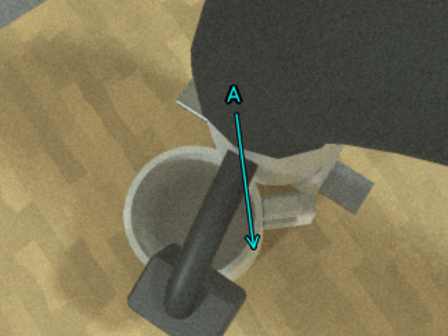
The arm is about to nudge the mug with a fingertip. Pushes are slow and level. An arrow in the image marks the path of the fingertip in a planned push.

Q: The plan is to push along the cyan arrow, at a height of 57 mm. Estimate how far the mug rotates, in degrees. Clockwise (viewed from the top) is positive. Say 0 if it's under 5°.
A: 41
